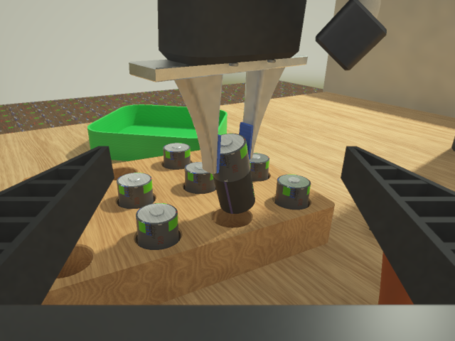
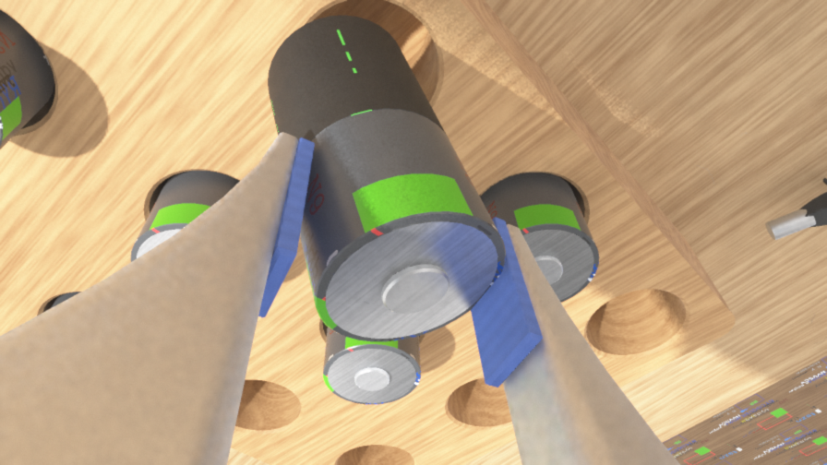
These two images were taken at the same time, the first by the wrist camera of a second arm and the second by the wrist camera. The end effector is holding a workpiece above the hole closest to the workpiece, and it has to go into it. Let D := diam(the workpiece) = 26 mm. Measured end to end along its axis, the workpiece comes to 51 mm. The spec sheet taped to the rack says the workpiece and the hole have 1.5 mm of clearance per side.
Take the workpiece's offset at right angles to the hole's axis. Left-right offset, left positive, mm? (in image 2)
5.6 mm
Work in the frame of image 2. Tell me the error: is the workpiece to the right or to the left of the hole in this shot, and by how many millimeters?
To the left, 5.6 millimeters
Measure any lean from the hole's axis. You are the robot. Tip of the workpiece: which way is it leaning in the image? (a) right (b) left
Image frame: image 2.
b
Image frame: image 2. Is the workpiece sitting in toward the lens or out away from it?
in
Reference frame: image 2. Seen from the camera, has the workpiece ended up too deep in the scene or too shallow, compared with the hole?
Too shallow
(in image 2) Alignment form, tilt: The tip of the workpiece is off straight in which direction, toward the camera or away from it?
The tip is off straight by 6° toward the camera.
